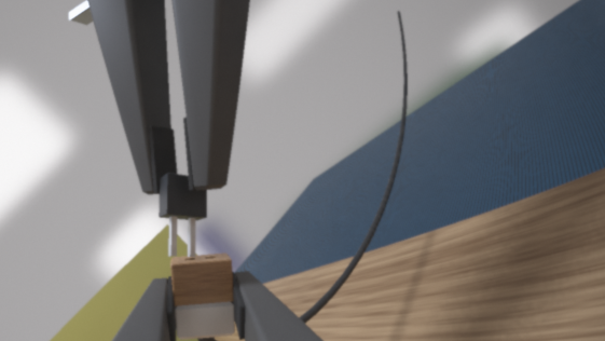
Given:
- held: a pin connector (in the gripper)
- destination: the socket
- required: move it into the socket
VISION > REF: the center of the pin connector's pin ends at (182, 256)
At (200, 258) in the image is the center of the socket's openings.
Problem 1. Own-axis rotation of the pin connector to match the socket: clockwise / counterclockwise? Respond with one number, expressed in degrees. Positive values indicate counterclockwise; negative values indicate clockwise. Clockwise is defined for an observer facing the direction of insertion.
-24
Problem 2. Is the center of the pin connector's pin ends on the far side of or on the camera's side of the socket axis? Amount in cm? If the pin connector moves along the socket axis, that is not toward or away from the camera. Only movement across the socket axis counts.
Can't tell exactly from this view: somewhere between 0.5 cm to the camera's side and 0.5 cm to the far side. I'd look again from closer, or from another side.
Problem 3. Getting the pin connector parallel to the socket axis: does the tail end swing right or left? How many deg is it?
left, 5 degrees
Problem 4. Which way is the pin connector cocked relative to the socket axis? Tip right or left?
left
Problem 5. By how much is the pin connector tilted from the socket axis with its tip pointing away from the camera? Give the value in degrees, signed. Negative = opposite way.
-14
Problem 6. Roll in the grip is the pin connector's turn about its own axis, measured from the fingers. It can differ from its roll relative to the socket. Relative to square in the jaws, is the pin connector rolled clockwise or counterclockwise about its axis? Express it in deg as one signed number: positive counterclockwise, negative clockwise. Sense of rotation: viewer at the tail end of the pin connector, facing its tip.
-31
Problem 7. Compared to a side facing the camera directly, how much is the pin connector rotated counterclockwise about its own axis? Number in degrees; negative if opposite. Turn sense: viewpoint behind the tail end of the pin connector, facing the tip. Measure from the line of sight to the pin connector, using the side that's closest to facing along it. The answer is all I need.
24
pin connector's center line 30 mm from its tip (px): (183, 182)
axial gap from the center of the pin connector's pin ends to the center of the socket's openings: 0.1 cm
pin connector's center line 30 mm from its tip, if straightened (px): (175, 179)
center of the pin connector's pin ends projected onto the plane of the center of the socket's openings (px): (182, 259)
